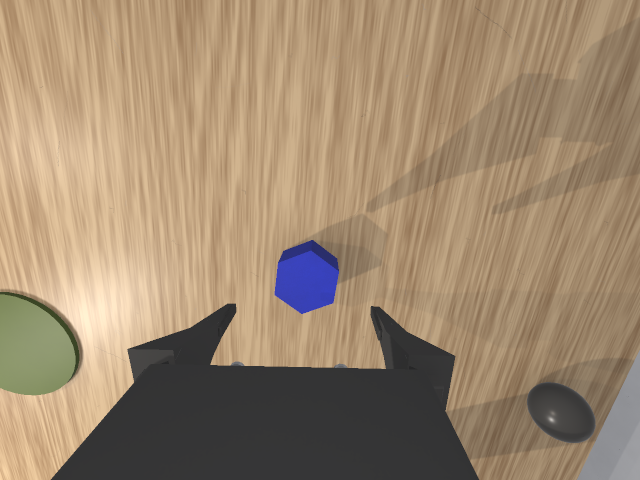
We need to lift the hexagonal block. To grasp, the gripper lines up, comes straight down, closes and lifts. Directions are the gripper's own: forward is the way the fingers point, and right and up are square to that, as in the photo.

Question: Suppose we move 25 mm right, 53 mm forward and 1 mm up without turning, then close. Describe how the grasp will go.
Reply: A finger hits the hexagonal block on the way in.

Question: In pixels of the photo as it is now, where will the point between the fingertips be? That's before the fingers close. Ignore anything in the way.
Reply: (340, 272)

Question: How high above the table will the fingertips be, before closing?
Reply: 8 mm

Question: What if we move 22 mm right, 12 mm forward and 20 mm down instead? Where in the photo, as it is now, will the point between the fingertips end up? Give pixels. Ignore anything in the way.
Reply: (338, 326)

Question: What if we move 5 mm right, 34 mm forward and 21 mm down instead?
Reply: (313, 310)
